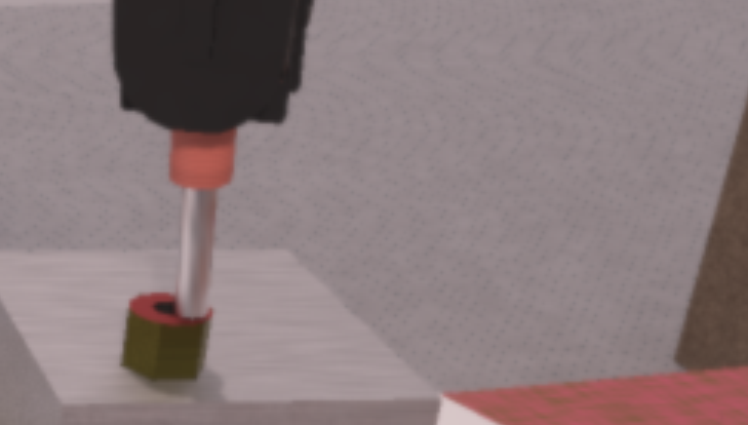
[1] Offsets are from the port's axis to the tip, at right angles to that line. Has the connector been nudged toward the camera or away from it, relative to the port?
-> Toward it
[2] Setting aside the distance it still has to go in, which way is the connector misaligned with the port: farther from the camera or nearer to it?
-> Nearer
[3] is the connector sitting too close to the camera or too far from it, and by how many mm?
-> too close to the camera, 2 mm
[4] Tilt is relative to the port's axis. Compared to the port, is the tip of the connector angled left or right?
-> Right.
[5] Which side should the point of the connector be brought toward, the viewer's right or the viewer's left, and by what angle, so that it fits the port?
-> The viewer's left, 4°
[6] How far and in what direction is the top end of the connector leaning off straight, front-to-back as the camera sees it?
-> 7° toward the camera
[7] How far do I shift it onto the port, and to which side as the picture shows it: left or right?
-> 2 mm to the left
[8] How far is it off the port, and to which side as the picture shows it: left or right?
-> 2 mm to the right
